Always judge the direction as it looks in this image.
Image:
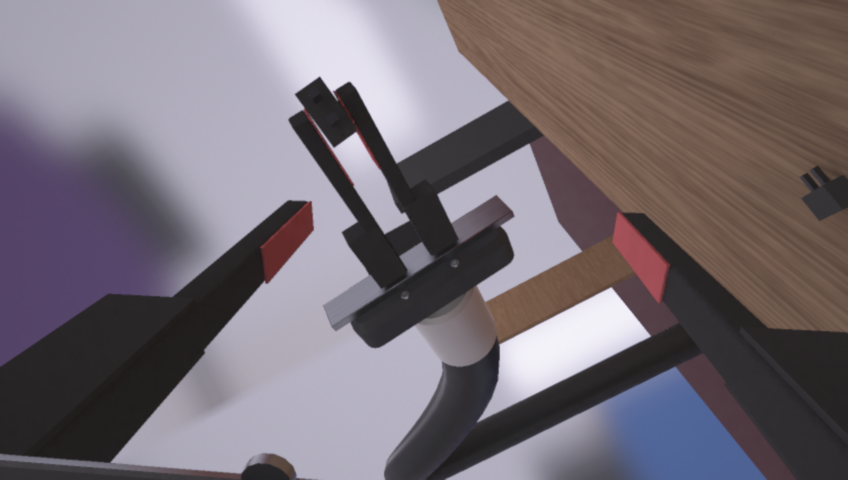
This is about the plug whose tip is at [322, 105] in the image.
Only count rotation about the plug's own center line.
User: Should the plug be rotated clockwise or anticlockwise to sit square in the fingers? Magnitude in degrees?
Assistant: clockwise, 4°
